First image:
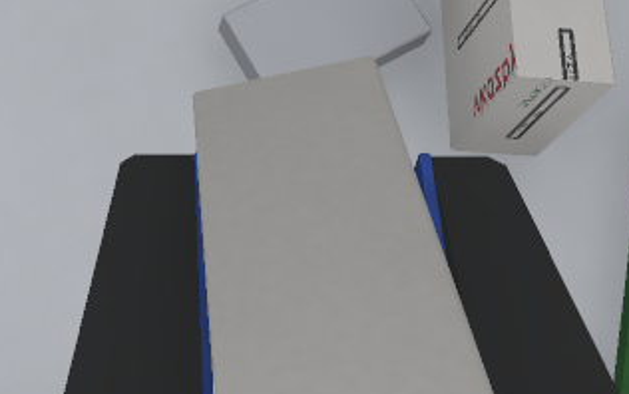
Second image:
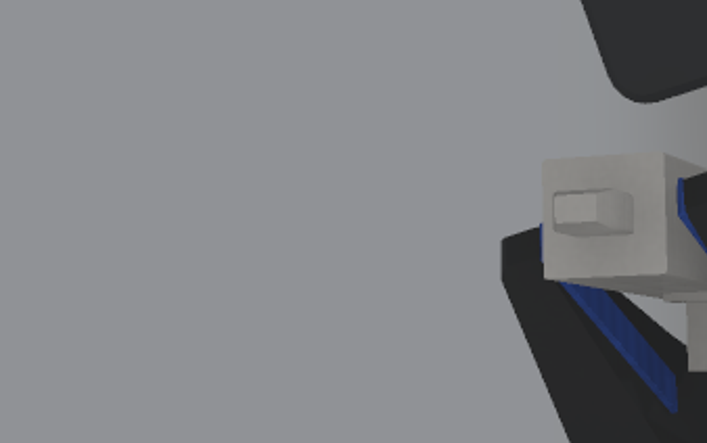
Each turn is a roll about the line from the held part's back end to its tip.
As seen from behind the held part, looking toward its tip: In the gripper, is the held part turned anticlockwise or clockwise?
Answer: anticlockwise
